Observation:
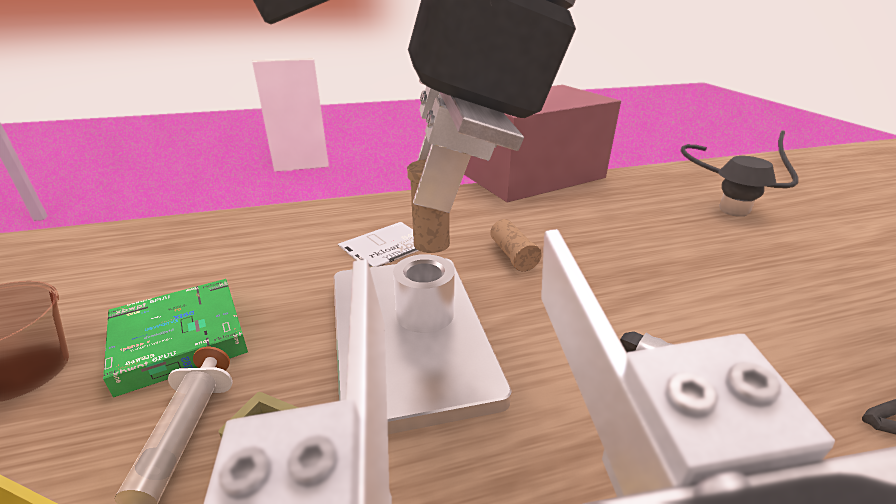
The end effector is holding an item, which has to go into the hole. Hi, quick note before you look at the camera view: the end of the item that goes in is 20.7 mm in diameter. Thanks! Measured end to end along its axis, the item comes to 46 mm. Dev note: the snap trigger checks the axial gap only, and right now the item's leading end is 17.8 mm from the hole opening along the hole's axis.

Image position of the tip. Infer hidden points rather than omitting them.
[431, 243]
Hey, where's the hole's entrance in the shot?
[424, 270]
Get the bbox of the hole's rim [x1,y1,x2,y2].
[406, 261, 441, 280]
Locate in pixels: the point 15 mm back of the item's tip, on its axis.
[431, 220]
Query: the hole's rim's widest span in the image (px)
35
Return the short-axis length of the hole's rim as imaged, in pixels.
20
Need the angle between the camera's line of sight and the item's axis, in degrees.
61
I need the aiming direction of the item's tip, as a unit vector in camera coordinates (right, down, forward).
[0.01, 0.86, 0.51]
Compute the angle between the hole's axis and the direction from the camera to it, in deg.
56
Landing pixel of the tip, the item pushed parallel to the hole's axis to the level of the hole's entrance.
[432, 269]
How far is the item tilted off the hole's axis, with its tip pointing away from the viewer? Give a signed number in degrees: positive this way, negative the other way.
-1
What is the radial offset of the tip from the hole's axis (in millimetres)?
4.8
